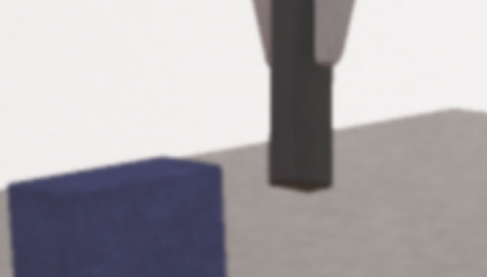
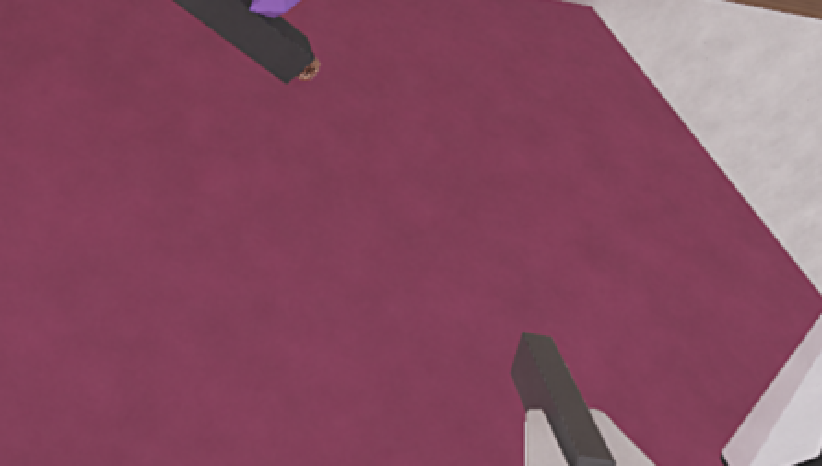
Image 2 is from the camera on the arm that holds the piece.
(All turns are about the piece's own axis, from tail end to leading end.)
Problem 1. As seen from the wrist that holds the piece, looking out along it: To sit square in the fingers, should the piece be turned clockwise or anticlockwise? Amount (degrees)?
anticlockwise, 11.5°
